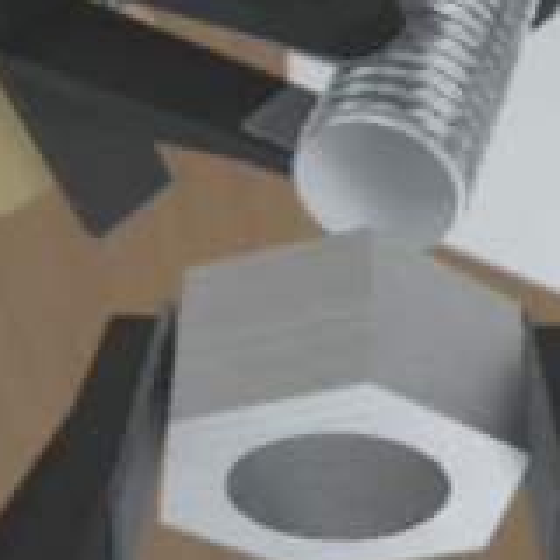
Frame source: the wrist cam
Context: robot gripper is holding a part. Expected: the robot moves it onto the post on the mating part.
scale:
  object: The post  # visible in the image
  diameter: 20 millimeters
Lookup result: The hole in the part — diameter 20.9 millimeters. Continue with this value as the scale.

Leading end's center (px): (342, 338)
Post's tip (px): (375, 190)
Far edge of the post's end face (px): (353, 244)
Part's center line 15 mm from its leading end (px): (338, 470)
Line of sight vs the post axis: 43°
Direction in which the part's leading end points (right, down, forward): [0.00, -0.78, 0.62]
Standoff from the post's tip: 17 mm
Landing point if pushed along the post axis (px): (388, 227)
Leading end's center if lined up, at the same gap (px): (327, 300)
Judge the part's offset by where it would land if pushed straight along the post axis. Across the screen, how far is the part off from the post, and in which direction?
3 mm to the right
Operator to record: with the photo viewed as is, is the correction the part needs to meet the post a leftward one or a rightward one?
Leftward
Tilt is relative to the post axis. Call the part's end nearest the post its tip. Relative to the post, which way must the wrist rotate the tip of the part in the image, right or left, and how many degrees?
Right, 17 degrees
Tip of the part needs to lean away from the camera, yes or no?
Yes
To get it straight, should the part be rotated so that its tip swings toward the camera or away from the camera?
Away from the camera
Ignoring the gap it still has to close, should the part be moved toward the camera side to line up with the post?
Yes
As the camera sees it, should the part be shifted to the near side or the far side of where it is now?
the near side
